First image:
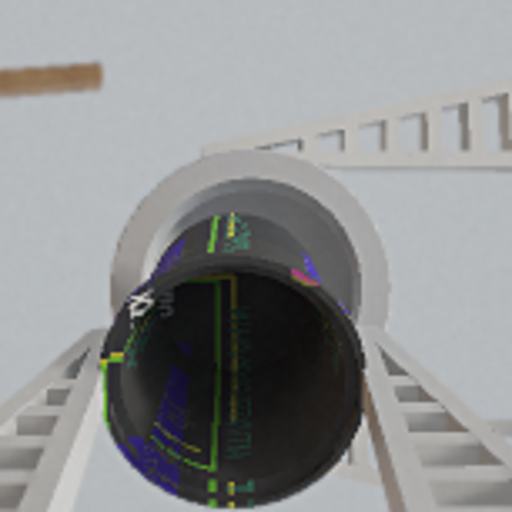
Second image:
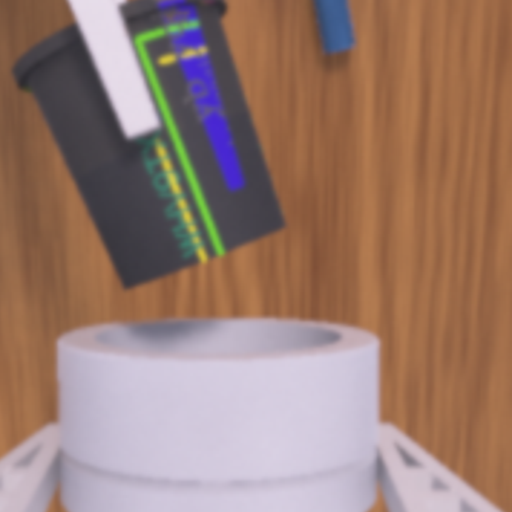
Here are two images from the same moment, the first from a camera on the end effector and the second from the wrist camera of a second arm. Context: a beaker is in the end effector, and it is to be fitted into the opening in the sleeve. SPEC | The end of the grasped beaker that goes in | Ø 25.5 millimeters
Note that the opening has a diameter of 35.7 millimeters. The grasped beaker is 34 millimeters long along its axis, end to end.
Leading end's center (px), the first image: [236, 295]
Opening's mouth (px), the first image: [251, 286]
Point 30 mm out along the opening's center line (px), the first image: [251, 272]
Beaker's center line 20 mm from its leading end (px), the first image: [234, 342]
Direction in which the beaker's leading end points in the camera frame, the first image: [0.01, -0.18, 0.98]
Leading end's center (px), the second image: [205, 257]
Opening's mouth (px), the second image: [218, 335]
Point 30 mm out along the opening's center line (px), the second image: [218, 124]
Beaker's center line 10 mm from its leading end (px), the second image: [180, 193]
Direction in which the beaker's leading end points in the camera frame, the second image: [0.36, 0.93, 0.07]
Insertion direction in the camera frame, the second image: [0.00, 1.00, 0.08]
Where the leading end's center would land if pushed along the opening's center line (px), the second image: [205, 333]
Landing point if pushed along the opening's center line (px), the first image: [237, 298]

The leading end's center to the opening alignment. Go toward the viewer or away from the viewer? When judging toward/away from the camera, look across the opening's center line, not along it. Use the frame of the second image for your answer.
Toward

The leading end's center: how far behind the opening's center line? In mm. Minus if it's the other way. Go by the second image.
2.4

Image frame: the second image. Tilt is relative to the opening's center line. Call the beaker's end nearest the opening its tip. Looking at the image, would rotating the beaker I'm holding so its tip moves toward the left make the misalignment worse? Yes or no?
No

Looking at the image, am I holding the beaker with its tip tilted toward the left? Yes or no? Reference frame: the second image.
No
